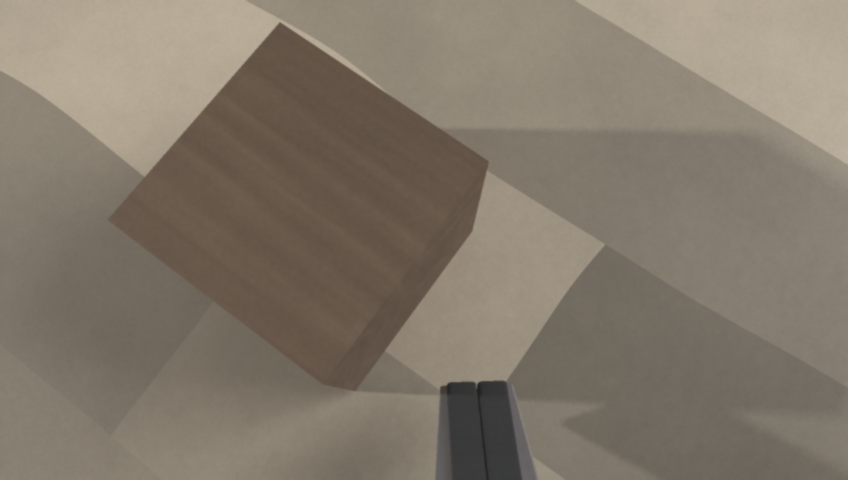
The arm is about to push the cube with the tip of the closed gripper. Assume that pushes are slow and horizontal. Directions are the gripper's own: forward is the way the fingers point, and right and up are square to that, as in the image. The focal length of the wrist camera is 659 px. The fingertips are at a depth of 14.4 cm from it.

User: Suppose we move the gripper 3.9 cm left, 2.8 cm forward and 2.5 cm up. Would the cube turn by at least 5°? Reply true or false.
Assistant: true
